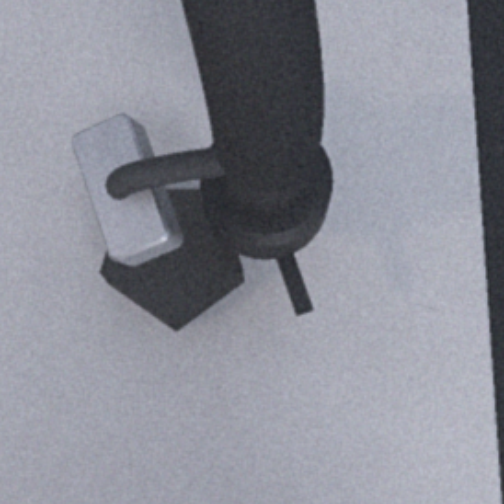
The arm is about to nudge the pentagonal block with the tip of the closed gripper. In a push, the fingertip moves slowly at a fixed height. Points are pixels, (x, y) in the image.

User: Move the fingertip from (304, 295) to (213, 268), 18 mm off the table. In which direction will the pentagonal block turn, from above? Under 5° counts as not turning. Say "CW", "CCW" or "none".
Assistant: none
